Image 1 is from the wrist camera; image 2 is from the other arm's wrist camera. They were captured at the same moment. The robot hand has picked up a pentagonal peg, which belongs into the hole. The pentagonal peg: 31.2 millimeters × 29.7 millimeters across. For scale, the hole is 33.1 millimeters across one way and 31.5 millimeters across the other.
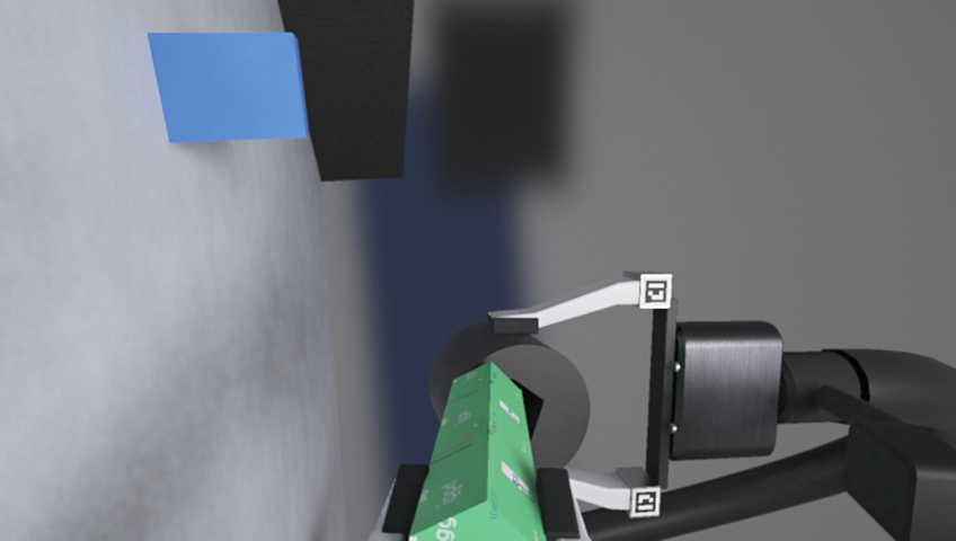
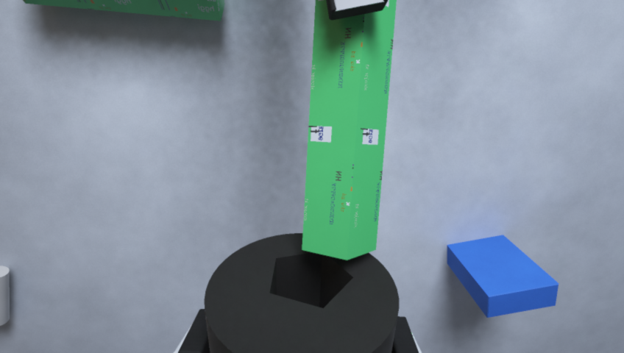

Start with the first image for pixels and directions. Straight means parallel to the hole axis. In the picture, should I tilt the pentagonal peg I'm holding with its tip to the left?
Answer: Yes
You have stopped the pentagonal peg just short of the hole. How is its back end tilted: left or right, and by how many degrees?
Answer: Left, 17°
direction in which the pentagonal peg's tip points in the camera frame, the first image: [0.04, -0.08, 1.00]
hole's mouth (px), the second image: x=309, y=275
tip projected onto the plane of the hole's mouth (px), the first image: x=483, y=392
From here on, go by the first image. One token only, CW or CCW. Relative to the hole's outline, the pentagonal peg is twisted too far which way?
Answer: CW
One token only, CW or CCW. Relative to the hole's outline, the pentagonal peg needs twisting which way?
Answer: CCW
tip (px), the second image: x=336, y=245
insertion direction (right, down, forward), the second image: [-0.03, 0.92, 0.40]
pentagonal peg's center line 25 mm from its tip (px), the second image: x=340, y=187
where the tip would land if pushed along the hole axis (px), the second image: x=336, y=254
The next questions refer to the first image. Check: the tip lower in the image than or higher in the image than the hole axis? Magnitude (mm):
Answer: 11.5 mm higher
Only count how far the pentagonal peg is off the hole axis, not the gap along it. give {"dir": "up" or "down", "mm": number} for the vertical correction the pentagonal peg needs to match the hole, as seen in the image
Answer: {"dir": "down", "mm": 11.5}
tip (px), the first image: x=485, y=396
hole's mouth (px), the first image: x=511, y=413
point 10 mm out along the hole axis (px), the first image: x=518, y=421
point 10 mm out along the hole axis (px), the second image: x=309, y=254
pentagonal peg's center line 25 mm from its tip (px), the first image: x=484, y=415
